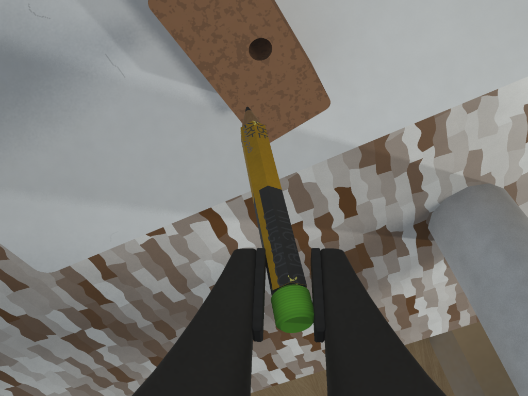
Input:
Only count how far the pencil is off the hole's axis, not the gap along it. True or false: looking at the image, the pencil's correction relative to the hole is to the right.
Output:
True
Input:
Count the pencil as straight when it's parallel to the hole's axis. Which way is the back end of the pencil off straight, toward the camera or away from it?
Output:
Away from the camera, by 3°.
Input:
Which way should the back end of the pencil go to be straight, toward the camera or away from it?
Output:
Toward the camera, by 3°.
